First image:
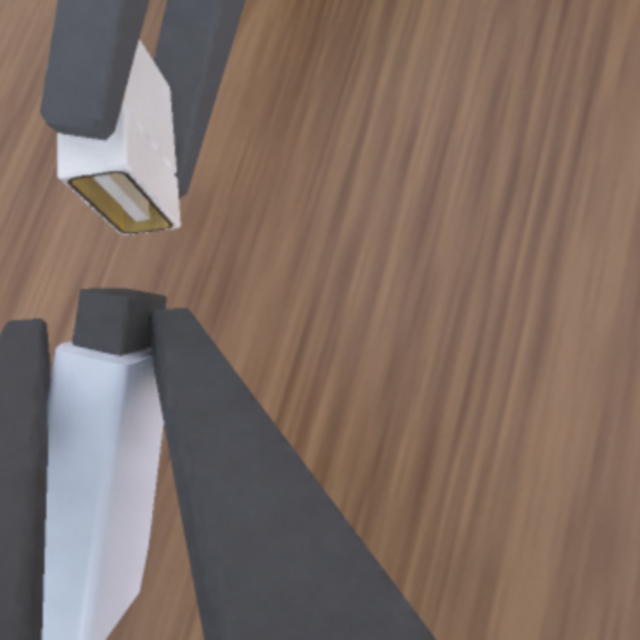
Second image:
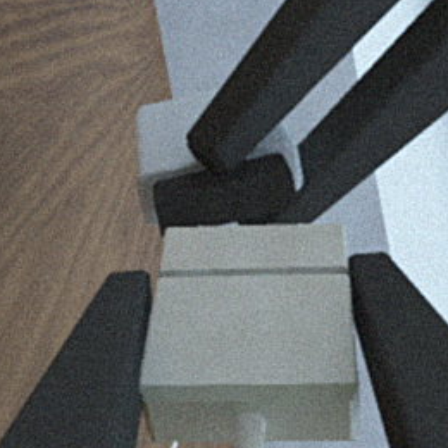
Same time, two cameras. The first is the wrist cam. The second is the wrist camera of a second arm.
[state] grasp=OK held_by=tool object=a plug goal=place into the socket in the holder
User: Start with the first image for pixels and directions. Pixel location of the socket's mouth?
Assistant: (123, 205)

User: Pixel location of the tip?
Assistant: (126, 292)

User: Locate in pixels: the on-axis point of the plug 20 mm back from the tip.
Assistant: (107, 431)

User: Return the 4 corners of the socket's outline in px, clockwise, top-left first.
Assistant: (69, 180), (121, 171), (171, 227), (125, 233)

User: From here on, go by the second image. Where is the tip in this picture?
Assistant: (227, 204)

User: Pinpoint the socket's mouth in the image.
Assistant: (256, 248)

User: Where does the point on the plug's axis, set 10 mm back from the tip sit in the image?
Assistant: (220, 179)

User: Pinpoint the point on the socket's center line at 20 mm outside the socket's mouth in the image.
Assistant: (259, 163)

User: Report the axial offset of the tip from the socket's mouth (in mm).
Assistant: 12.0

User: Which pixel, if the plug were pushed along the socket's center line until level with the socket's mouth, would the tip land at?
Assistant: (222, 258)

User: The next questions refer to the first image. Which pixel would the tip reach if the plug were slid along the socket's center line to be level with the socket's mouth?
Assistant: (124, 218)

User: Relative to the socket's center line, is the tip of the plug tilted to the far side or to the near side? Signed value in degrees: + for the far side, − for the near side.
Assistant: -18

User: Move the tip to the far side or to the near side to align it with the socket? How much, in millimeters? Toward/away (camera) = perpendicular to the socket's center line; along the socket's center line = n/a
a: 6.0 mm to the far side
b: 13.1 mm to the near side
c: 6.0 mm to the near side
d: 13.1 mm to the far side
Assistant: c

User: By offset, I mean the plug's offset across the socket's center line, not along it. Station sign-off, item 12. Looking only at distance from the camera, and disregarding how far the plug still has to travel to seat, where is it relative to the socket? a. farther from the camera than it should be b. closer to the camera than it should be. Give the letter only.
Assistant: a

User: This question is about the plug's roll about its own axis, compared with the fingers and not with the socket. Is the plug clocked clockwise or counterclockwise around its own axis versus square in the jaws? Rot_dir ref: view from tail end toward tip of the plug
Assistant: counterclockwise

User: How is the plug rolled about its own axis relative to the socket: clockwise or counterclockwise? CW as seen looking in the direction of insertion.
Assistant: clockwise

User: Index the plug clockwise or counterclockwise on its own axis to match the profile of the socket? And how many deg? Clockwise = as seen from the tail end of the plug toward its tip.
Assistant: 4 deg counterclockwise

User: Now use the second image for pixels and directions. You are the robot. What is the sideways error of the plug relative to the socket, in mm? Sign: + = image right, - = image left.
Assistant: -5.4 mm

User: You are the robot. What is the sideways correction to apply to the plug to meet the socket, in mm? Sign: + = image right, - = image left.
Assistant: +5.4 mm
